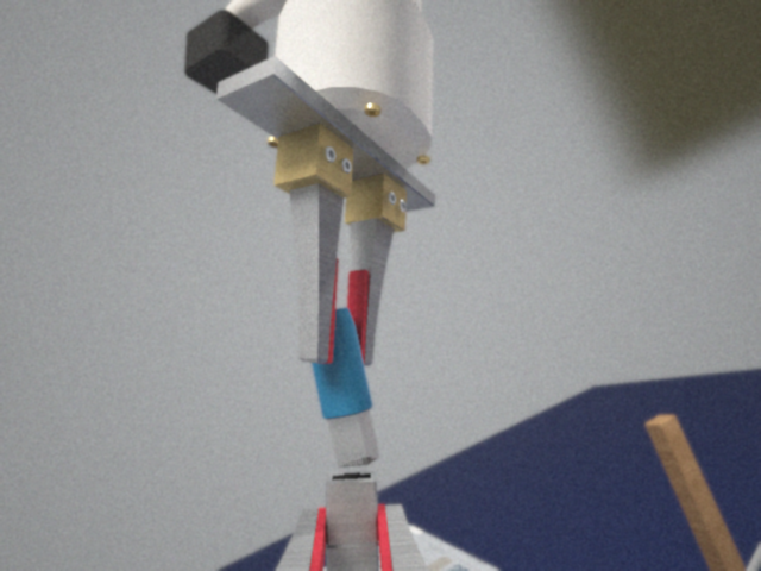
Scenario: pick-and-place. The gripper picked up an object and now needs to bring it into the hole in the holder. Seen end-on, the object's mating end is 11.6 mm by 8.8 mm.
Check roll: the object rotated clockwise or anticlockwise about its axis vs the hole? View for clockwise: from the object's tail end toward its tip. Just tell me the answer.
clockwise
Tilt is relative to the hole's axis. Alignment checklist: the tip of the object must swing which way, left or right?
left
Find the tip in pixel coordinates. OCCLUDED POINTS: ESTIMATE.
(358, 462)
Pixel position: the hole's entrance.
(351, 476)
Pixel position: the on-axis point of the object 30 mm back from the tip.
(337, 365)
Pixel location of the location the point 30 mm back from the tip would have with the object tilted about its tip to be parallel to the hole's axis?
(356, 363)
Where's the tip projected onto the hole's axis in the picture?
(351, 462)
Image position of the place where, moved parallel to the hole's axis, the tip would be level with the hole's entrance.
(359, 476)
